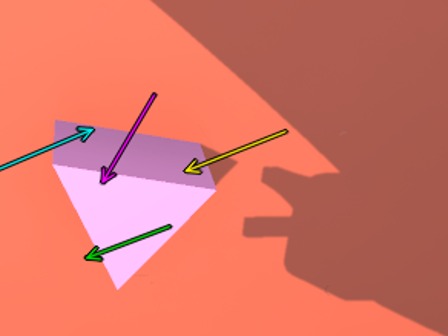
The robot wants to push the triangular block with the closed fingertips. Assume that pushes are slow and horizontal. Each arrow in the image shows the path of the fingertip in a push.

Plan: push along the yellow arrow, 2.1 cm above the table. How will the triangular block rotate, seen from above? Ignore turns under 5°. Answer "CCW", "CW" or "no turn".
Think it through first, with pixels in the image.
The push goes from (285, 131) to (186, 170).
In the image, it goes mostly left.
The center of mass is at (125, 191).
The push's line passes through the center of mass.
Pushing left, through the center of mass, slides it with almost no turn.
Answer: no turn
